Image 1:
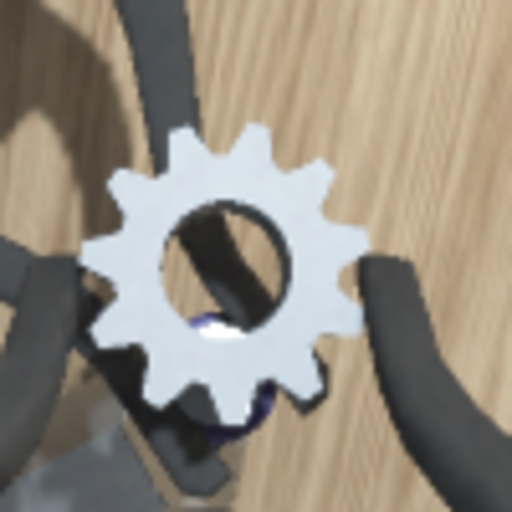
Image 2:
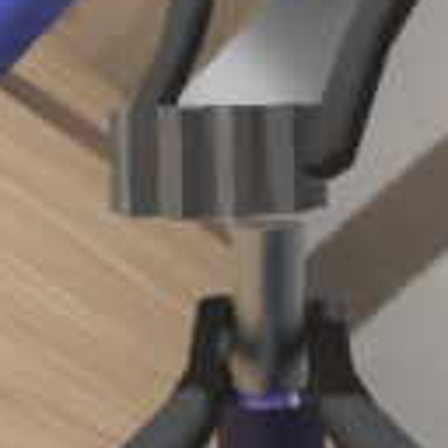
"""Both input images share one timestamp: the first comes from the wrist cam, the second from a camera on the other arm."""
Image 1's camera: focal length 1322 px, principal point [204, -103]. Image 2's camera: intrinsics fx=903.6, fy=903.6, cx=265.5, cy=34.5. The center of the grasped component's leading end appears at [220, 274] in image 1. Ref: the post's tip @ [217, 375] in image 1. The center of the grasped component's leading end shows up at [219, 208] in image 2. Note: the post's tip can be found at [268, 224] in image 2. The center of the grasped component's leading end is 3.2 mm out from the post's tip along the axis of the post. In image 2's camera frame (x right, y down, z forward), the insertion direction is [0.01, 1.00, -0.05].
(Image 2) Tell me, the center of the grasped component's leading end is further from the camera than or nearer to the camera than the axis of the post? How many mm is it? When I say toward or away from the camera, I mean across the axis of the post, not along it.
nearer, 7 mm
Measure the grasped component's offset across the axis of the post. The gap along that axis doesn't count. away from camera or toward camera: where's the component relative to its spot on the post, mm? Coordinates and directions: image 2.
toward camera, 7 mm
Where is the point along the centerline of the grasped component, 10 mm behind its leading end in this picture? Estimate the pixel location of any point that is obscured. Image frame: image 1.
[224, 269]
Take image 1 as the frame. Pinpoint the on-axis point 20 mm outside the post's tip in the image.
[216, 372]
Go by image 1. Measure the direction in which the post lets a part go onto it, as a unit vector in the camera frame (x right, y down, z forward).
[0.01, 0.35, 0.94]
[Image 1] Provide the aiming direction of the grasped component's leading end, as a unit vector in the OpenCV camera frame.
[-0.03, 0.32, 0.95]
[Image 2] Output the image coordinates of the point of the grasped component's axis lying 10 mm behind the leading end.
[217, 128]
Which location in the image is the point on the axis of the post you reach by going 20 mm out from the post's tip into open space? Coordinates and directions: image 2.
[267, 74]
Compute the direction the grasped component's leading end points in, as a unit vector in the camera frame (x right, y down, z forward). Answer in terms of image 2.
[0.03, 0.99, -0.10]
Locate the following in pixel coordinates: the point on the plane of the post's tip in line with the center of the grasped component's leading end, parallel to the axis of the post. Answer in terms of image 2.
[219, 234]
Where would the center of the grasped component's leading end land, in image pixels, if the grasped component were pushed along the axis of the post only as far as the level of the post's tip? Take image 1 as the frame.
[220, 277]
